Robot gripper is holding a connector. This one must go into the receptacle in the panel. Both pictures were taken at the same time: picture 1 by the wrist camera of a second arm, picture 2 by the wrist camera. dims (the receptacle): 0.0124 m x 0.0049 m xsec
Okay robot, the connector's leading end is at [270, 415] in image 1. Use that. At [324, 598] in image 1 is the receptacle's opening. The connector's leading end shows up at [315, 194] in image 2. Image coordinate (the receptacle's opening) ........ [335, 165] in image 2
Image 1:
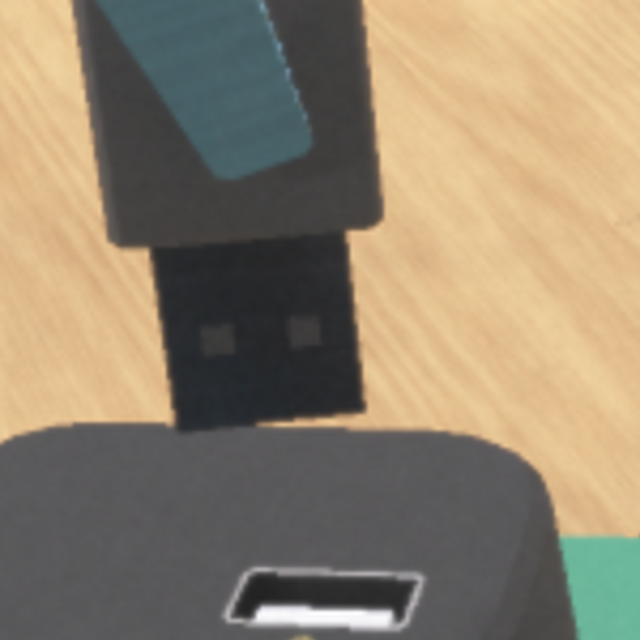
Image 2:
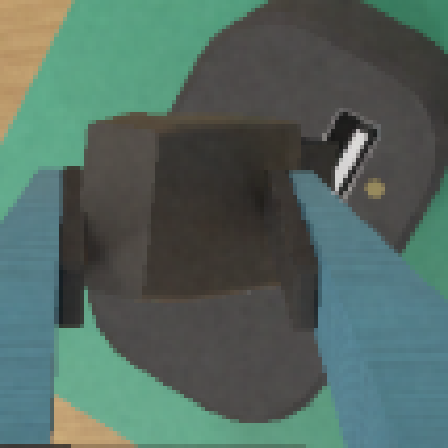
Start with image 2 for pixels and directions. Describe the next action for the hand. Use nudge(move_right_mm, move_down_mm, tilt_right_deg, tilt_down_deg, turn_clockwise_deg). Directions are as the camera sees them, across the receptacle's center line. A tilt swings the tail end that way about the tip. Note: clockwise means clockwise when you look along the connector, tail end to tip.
nudge(-0.1, 0.0, 18, 9, 25)
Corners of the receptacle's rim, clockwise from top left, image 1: [250, 572], [419, 578], [401, 626], [228, 619]
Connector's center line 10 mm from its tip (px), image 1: [250, 259]
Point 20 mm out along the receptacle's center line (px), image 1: [253, 361]
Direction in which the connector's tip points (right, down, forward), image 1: [0.04, 0.91, 0.41]
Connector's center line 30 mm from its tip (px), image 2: [166, 205]
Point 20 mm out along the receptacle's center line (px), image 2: [308, 203]
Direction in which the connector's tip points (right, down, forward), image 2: [0.55, 0.07, 0.83]
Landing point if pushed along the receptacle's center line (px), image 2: [336, 165]
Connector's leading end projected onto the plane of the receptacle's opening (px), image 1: [324, 599]
